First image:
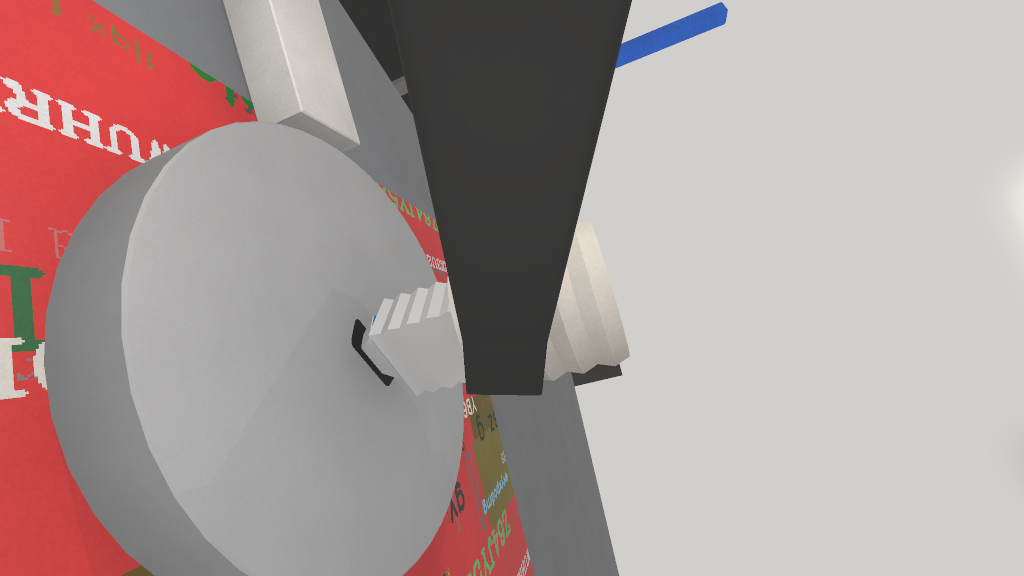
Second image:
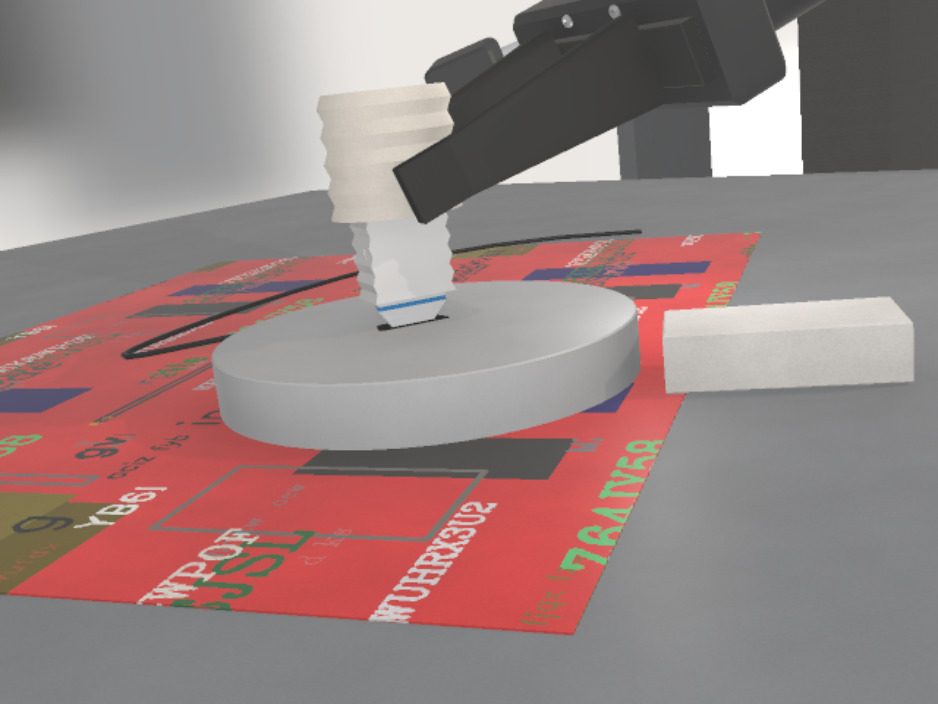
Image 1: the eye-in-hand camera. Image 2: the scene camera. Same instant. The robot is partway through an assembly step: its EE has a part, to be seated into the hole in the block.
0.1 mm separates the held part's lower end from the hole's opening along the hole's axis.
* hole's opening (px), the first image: (374, 355)
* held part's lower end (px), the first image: (374, 355)
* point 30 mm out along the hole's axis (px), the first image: (452, 333)
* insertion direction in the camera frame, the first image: [-0.94, 0.28, 0.22]
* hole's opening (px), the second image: (410, 322)
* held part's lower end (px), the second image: (410, 321)
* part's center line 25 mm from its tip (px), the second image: (402, 253)
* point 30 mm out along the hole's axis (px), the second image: (400, 240)
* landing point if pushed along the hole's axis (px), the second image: (410, 322)
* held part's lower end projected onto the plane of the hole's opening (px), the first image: (374, 355)
